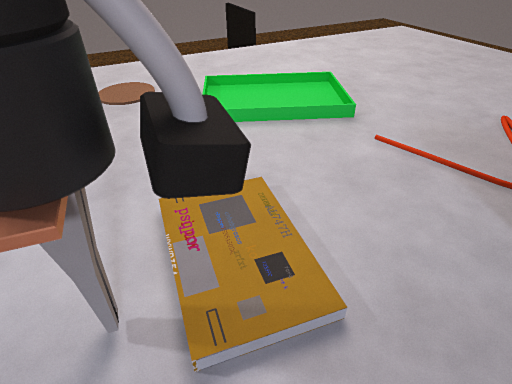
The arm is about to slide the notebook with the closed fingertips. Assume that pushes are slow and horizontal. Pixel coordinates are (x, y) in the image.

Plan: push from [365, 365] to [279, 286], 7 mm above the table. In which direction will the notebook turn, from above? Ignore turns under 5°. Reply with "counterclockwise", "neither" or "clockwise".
neither
